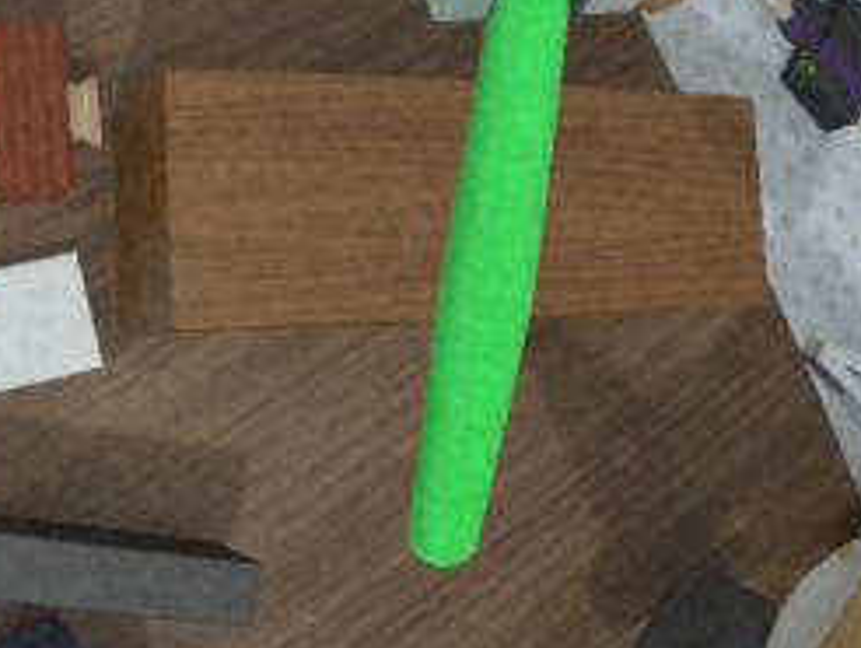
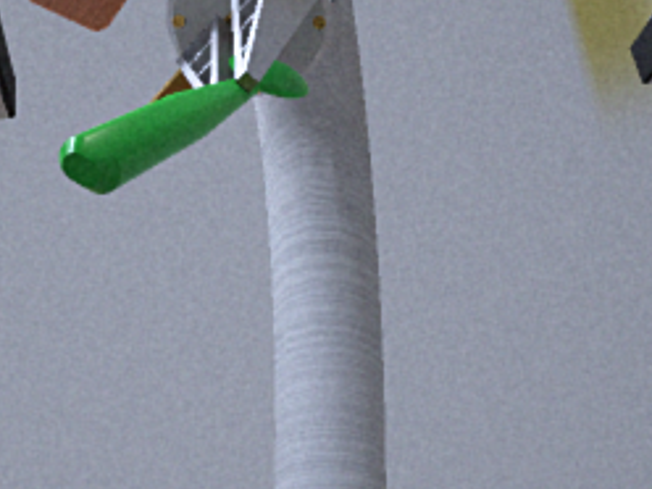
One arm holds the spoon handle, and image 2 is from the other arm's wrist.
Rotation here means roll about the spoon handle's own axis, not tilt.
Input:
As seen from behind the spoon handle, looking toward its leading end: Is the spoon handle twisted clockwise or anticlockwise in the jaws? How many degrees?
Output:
clockwise, 17°
